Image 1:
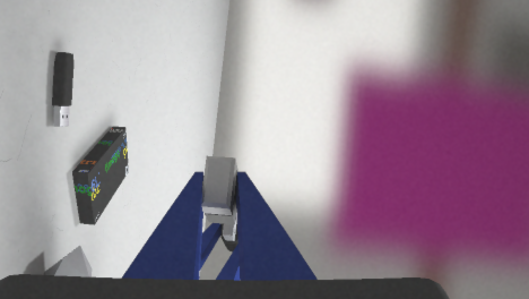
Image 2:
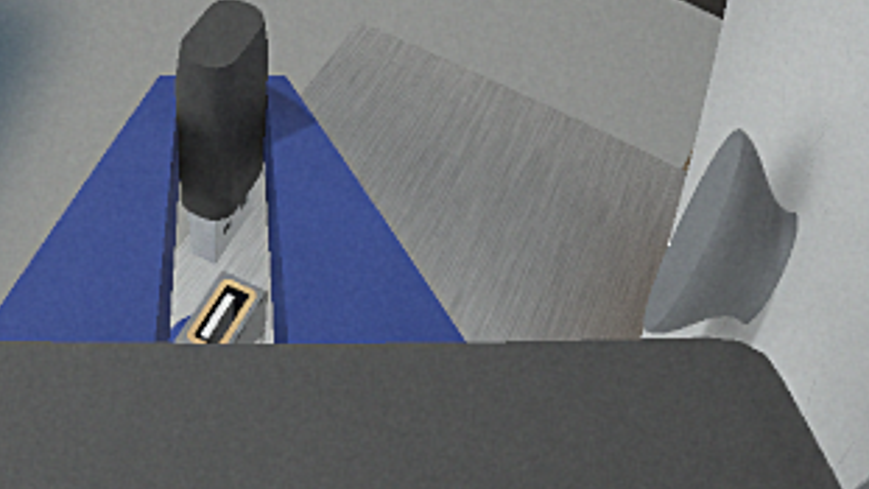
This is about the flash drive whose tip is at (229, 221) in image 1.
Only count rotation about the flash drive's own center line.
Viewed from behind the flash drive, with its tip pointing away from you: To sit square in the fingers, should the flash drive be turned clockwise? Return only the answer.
No
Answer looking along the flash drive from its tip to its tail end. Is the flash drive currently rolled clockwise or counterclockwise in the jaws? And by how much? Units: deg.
29.0° counterclockwise
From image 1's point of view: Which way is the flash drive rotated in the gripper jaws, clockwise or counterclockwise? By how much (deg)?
29.0° counterclockwise
